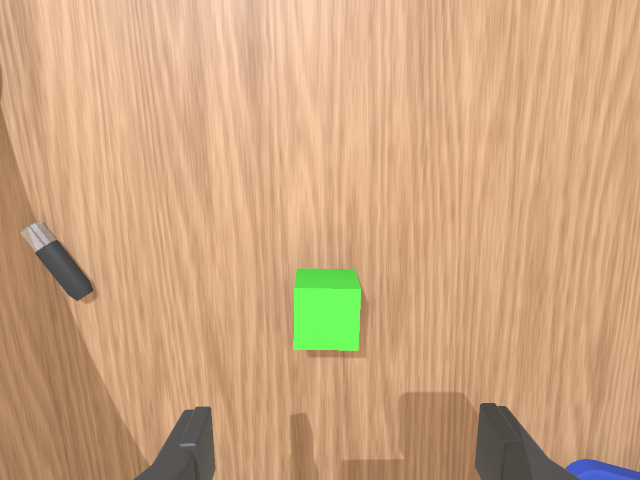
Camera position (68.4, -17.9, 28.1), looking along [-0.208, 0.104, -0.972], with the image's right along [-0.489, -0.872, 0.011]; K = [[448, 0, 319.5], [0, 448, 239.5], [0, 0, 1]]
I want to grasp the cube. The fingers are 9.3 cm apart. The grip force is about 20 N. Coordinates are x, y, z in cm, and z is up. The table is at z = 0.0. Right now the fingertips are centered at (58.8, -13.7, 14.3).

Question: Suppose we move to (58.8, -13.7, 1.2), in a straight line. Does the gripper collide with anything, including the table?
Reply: No

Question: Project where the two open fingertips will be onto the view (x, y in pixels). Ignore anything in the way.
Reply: (258, 301) and (404, 300)

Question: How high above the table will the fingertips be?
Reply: 1.2 cm

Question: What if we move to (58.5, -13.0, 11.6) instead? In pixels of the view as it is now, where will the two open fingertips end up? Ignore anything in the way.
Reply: (219, 407) and (442, 404)
